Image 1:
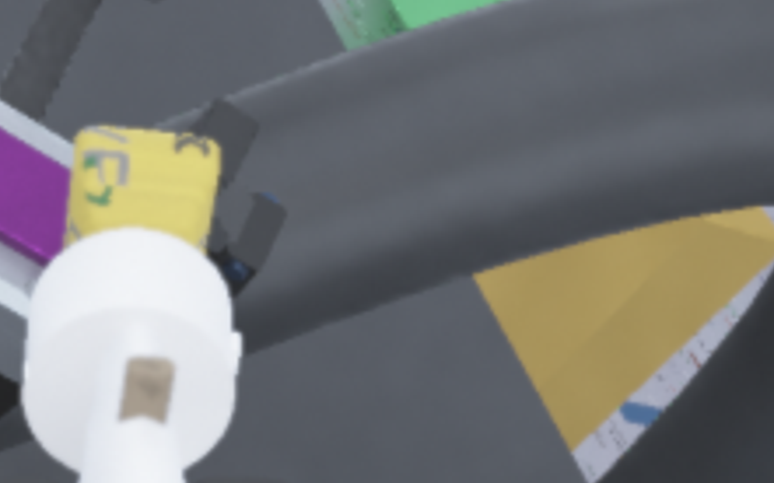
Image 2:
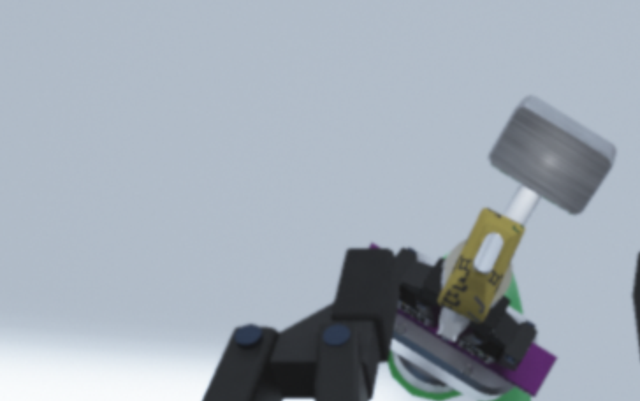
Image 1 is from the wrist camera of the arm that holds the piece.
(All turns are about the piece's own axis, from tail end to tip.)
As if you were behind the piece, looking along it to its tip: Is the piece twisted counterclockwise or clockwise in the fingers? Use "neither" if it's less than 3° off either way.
Clockwise
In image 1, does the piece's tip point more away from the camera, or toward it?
Away
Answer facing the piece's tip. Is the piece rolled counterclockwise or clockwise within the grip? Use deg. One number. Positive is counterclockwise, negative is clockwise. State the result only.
7
